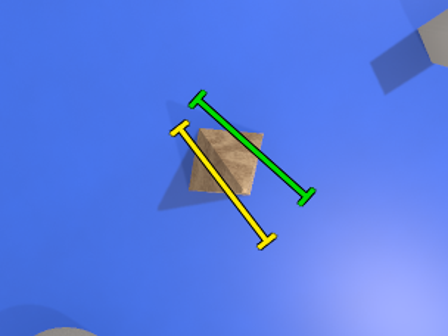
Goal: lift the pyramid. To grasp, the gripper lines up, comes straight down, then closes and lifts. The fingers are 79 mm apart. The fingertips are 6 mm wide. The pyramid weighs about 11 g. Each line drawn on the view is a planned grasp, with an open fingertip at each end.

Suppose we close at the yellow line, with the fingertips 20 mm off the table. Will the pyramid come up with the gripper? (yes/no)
no
